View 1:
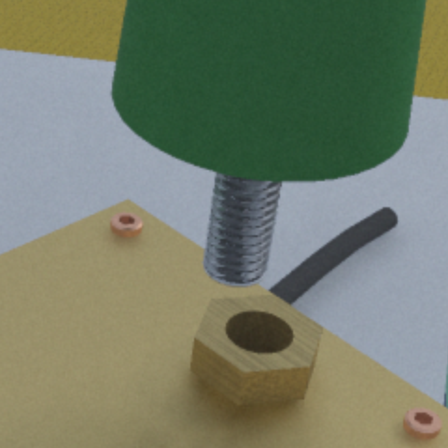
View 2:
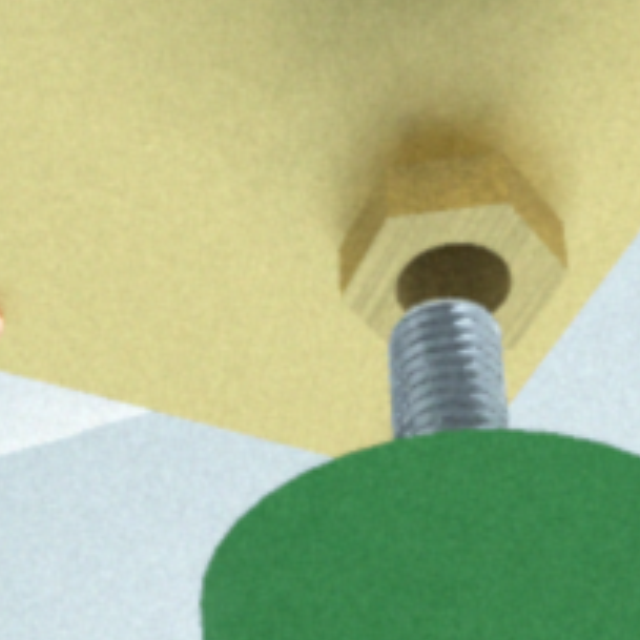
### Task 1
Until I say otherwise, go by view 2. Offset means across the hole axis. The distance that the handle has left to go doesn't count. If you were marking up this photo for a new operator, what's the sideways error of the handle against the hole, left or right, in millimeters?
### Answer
Left, 1.0 mm
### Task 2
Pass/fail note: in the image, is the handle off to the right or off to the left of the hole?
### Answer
Off to the left
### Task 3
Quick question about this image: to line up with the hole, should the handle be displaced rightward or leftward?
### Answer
It should be displaced rightward.
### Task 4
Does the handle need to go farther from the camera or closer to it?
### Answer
Farther from the camera, by 4.2 mm.
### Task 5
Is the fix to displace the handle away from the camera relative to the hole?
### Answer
Yes
